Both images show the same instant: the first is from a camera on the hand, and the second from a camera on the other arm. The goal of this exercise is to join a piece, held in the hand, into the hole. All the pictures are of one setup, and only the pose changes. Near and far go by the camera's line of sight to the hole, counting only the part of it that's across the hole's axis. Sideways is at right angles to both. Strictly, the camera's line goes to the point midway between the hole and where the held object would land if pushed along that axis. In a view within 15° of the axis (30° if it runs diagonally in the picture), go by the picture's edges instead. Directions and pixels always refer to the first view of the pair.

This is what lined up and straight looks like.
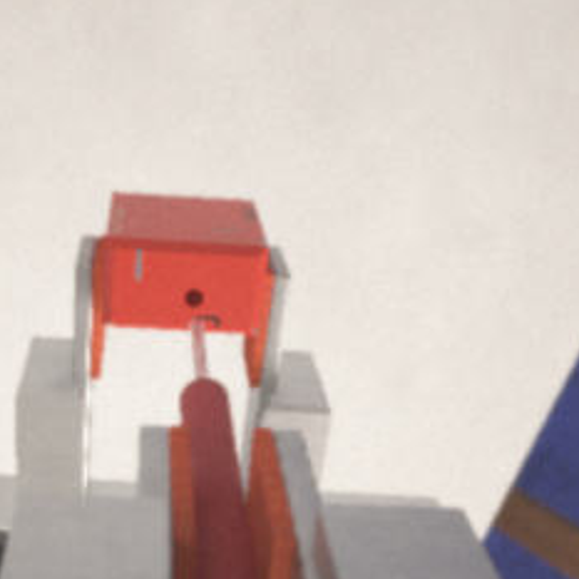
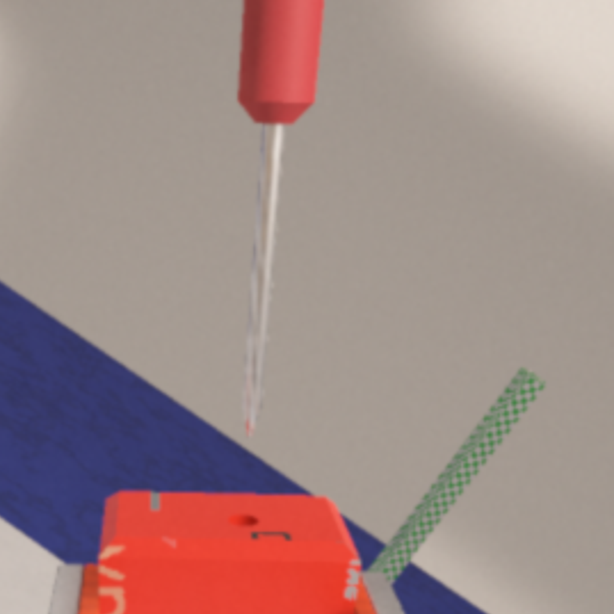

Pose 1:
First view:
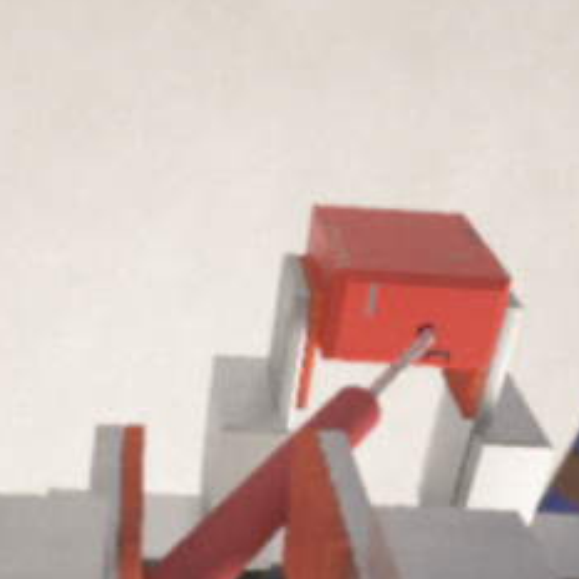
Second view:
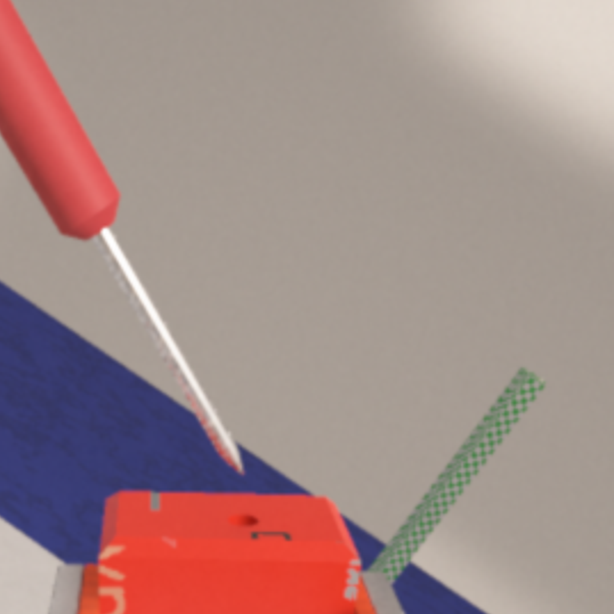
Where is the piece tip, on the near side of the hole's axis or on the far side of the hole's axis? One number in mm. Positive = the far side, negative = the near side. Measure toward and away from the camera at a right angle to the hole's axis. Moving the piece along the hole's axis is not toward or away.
-3

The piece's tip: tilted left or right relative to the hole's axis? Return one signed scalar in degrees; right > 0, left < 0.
26

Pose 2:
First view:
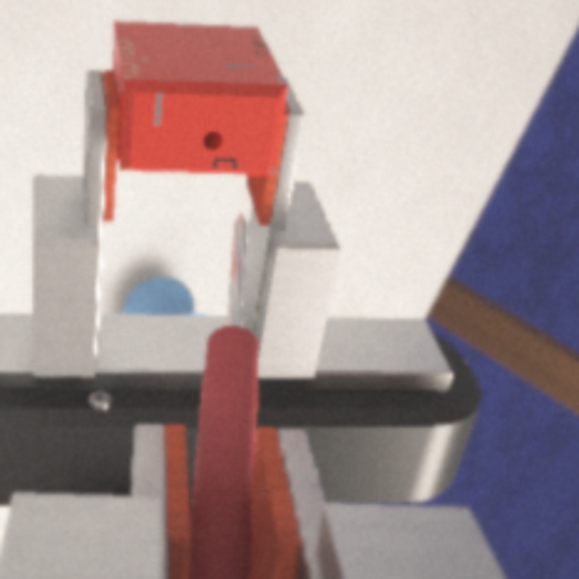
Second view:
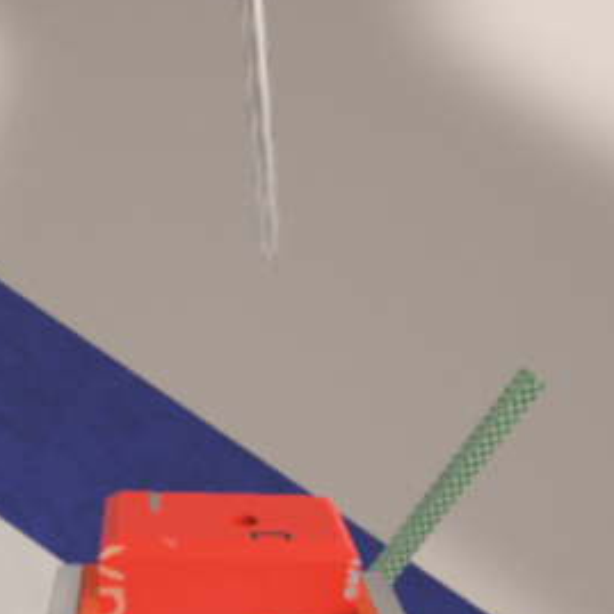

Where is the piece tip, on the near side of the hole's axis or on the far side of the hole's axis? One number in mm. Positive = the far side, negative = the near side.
1

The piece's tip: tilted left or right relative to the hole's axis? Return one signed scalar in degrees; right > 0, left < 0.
12

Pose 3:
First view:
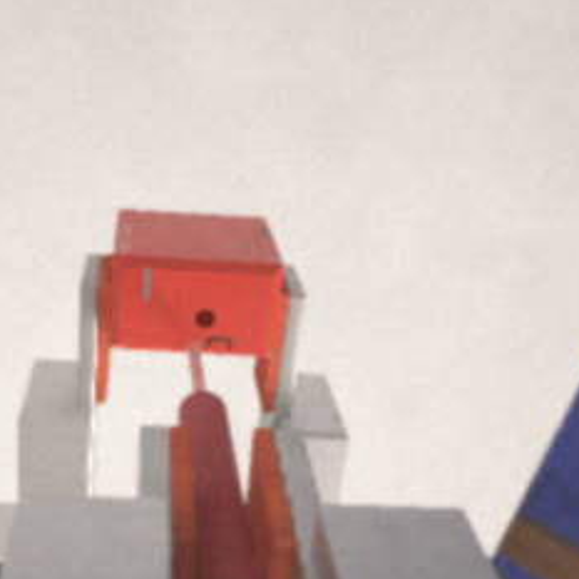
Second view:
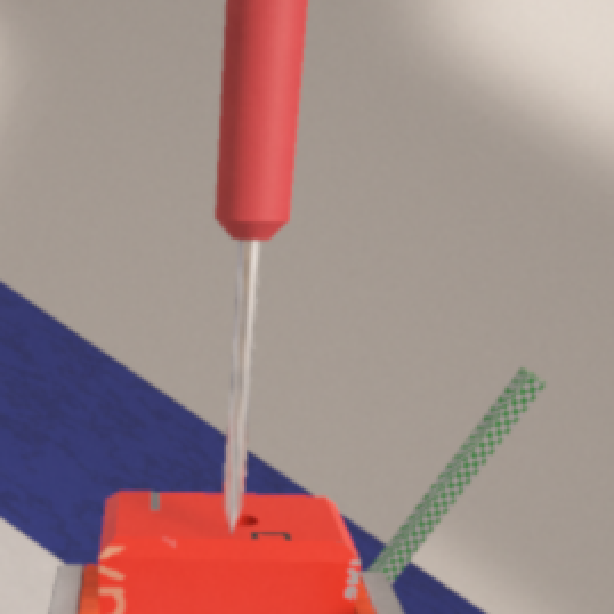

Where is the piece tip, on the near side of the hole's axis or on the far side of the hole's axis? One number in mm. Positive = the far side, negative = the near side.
4

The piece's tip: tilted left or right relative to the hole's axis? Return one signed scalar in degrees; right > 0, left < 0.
-1
